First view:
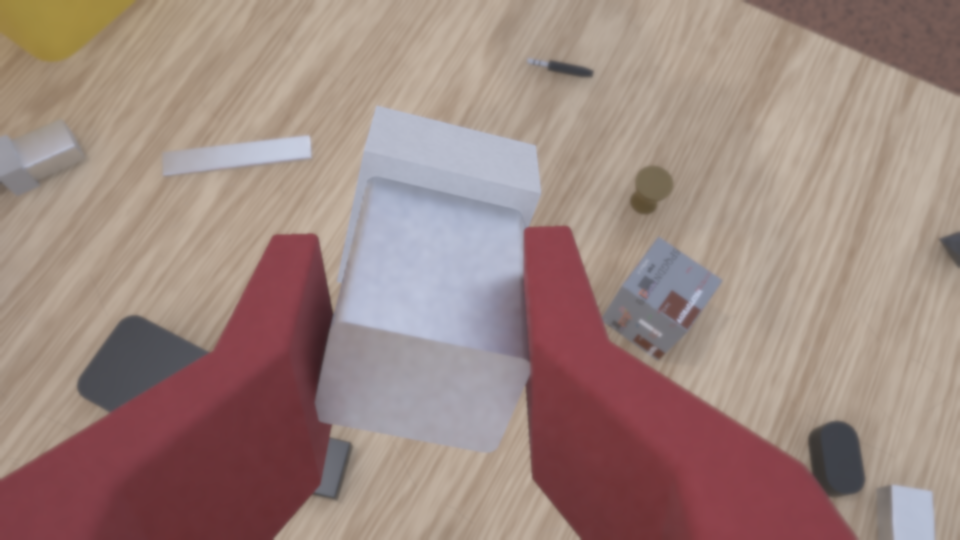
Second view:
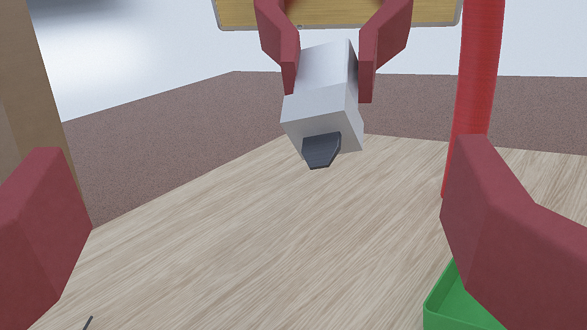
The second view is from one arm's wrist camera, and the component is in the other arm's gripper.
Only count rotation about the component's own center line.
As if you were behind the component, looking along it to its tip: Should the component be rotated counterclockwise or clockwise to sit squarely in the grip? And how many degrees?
Counterclockwise, 17 deg
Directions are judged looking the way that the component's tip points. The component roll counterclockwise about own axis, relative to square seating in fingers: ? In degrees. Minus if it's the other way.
-17
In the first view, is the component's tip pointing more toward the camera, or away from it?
Away
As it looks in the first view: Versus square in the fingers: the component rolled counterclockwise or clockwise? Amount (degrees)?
Clockwise, 17 deg
